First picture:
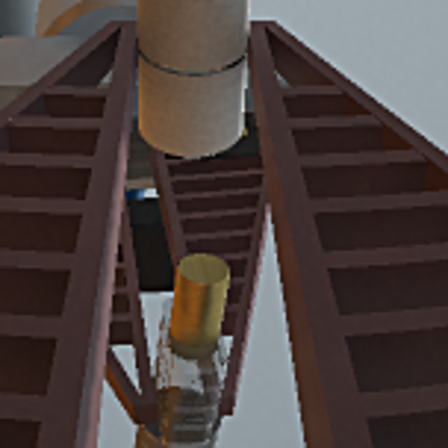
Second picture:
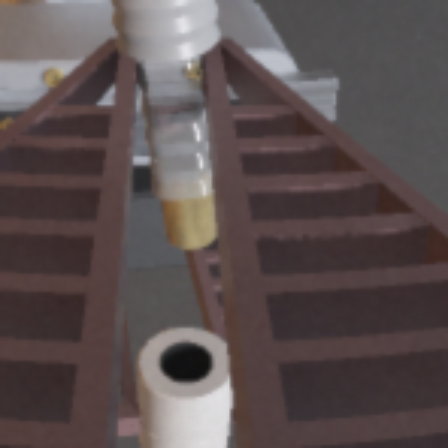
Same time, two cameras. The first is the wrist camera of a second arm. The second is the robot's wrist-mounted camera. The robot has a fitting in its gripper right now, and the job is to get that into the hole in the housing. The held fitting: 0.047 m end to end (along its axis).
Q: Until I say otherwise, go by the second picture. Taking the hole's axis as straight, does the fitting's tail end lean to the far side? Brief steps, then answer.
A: If it were straight, the fitting would be seen about 44° from end-on
It's seen about 52° from end-on
Its tail end leans 52 - 44 = 8° to the far side, so its tip points to the near side
=> Yes
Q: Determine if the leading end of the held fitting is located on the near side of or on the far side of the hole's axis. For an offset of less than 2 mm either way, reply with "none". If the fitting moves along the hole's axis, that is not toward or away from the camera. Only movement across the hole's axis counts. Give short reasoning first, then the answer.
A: The second picture: tip at (192, 234), hole at (186, 362)
The first picture: tip at (204, 268), hole at (190, 127)
Let g be the gap along the axis, d the offset away from the second picture's camera, and s the offset to the right in the second picture
s ≈ 0.2 mm
In the second picture it looks 18.6 mm out along the axis: 0.58 g + 0.81 d = 18.6
In the first picture it looks 20.0 mm out along the axis: 0.8 g + 0.58 d - 0.12 s = 20.0
Solving: g = 17.4 mm, d = 10.5 mm
=> Far side
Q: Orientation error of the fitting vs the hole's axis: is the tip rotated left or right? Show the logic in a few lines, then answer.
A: Tip at (192, 234)
30 mm back along its center line: (168, 48)
If it were straight, that would be at (197, 62)
The difference has a component of 29.0 px left
At about 8.15 px/mm, that's 29.0 / 8.15 = 3.6 mm
Its tail end leans asin(3.6 / 30) = 7° that way, so its tip points right
=> Right
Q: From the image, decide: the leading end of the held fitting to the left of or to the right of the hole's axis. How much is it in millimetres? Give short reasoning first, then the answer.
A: Tip at (192, 234), hole at (186, 362)
Gap along the axis ≈ 17.4 mm
Pushed straight in, it lands at (189, 309)
Its miss has a component of 1.4 px right
Scale that way ≈ 6.78 px/mm
Offset = 1.4 / 6.78 = 0.2 mm
=> 0.2 mm right
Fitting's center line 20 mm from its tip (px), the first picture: (188, 367)
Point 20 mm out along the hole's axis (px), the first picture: (188, 232)
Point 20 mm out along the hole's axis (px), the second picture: (189, 275)
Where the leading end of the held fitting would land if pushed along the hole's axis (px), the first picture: (207, 174)
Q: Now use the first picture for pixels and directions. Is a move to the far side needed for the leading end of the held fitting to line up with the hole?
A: Yes
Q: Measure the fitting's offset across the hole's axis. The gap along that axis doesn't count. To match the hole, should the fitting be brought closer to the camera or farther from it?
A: Farther
